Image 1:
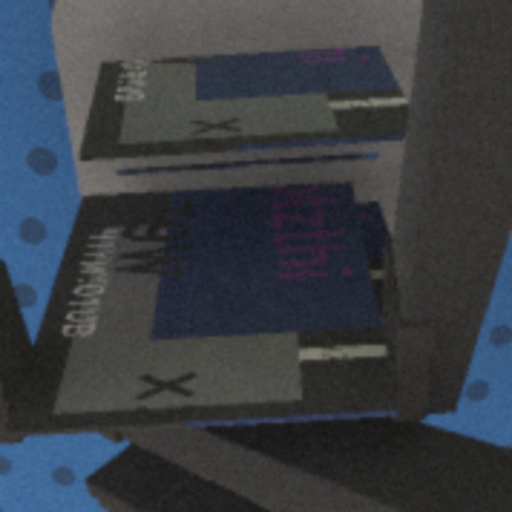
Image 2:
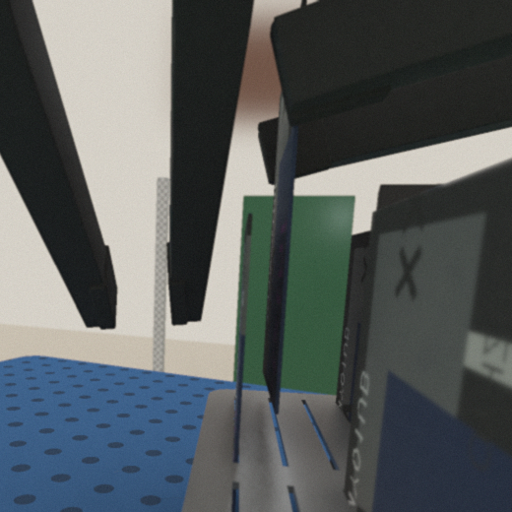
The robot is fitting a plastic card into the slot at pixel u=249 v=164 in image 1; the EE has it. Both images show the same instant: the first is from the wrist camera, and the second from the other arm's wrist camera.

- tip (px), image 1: [217, 190]
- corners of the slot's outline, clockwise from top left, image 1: [120, 169], [375, 152], [375, 158], [121, 175]
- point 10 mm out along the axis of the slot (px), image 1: [251, 181]
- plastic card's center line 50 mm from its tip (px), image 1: [210, 304]
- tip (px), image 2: [268, 389]
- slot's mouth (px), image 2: [276, 425]
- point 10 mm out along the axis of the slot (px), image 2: [278, 388]
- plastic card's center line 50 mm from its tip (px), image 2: [281, 203]
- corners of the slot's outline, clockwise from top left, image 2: [267, 398], [272, 398], [288, 464], [282, 464]
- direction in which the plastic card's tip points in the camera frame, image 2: [-0.04, 0.99, 0.14]
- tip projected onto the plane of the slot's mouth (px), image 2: [267, 416]
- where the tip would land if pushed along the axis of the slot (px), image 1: [217, 175]

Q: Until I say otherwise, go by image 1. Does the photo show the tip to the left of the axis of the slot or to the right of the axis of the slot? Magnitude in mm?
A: left, 6.8 mm

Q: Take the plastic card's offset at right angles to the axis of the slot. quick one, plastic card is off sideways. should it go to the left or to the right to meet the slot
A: to the right

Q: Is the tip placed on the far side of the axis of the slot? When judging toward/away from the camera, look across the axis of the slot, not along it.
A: yes

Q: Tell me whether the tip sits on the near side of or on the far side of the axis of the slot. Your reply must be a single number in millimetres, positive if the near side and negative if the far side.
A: -2.0

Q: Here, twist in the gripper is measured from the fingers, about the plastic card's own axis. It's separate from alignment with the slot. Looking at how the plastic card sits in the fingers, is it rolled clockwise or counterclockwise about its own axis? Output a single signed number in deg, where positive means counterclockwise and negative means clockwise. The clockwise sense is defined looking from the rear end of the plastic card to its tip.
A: 0

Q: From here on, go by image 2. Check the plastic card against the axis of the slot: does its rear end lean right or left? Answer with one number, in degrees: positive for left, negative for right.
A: 0

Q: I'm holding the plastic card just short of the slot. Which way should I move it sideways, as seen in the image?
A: Right.
